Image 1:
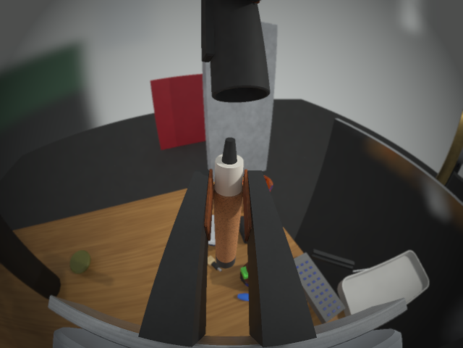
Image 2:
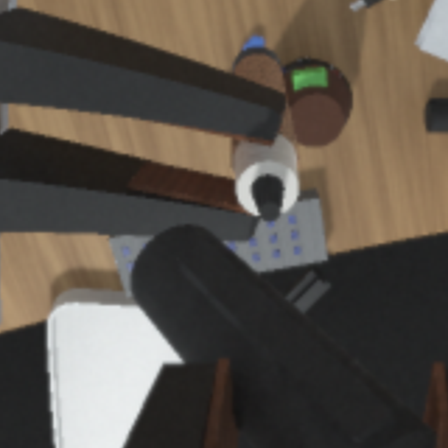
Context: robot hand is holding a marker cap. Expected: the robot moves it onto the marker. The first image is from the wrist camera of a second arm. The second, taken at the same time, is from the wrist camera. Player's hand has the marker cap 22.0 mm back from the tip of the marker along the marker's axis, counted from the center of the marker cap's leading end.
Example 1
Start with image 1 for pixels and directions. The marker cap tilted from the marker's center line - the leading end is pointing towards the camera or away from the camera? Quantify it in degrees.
towards, 28°
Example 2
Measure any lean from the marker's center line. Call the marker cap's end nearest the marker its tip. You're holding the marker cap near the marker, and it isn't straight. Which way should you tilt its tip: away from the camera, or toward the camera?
away
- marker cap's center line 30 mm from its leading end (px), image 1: [234, 17]
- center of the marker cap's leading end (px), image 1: [241, 95]
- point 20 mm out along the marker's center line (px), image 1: [232, 92]
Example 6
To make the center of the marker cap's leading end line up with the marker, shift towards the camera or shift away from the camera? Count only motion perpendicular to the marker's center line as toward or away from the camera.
away
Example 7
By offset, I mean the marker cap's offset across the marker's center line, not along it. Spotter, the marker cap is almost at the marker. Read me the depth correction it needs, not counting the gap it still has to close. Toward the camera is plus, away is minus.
-16 mm
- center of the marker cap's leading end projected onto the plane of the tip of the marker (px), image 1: [236, 159]
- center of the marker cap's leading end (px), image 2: [177, 271]
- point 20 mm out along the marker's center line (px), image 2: [275, 266]
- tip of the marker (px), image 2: [269, 212]
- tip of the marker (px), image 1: [230, 139]
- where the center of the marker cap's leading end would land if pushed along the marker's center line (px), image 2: [184, 211]
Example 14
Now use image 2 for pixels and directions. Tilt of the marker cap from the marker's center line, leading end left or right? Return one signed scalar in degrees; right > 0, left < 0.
-28
